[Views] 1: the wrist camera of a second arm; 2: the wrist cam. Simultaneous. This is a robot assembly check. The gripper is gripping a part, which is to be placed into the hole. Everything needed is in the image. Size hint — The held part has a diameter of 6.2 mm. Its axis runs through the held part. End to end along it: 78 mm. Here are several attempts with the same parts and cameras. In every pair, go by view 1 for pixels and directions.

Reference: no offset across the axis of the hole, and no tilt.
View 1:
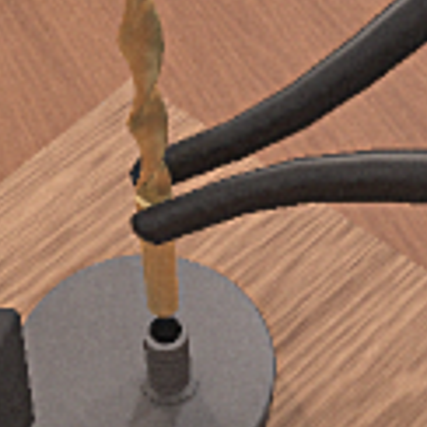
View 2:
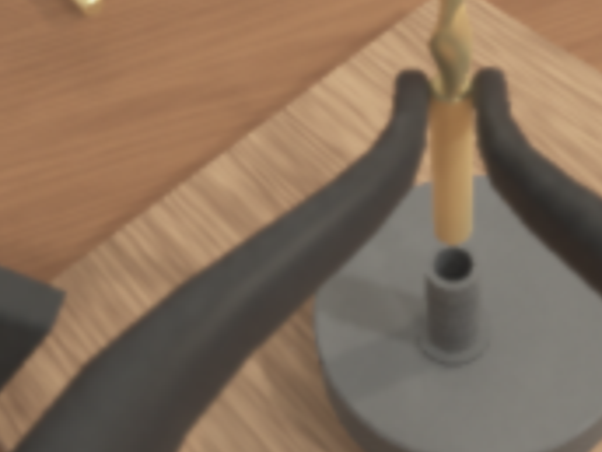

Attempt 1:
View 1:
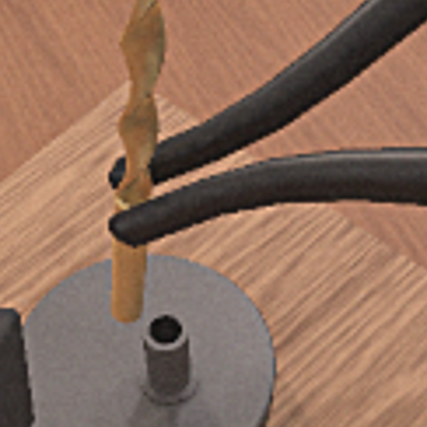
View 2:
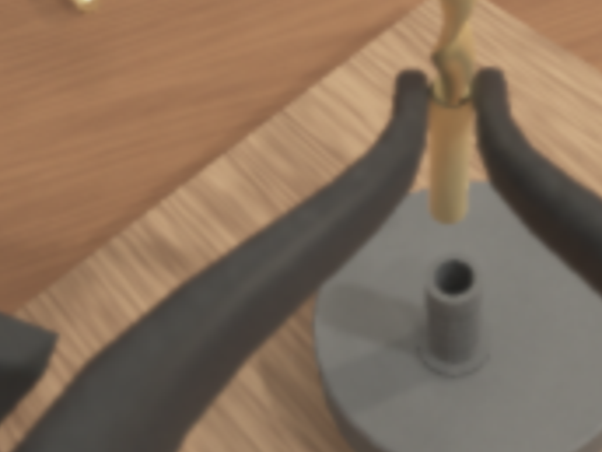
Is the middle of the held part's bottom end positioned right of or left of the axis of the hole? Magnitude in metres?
0.0072 m left

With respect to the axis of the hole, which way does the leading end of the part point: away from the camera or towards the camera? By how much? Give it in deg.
1° towards

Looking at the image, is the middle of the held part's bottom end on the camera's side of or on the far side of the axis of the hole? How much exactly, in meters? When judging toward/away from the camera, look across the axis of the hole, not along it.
0.0001 m to the camera's side

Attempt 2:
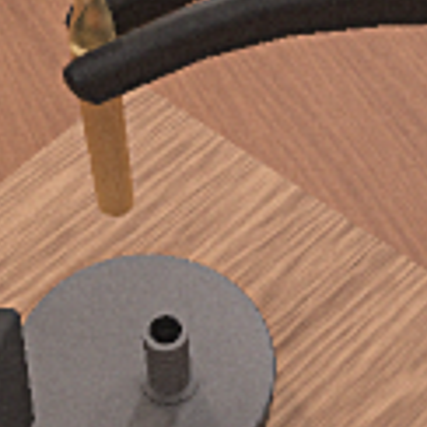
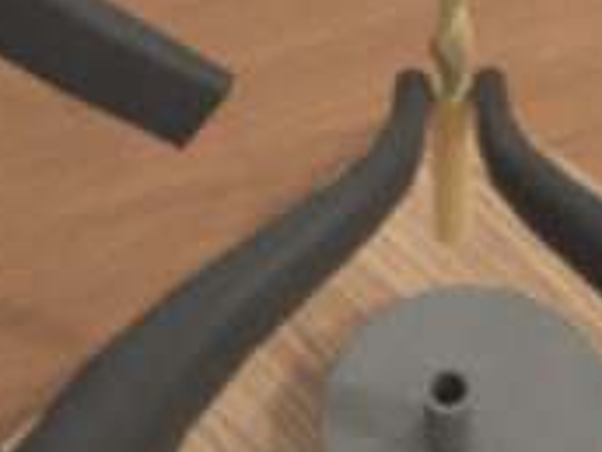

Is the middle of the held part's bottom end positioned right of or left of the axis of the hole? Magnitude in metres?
0.0062 m left

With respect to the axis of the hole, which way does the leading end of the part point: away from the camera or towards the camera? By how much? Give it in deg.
0°

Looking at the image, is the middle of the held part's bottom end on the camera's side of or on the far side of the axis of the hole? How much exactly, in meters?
0.0017 m to the far side
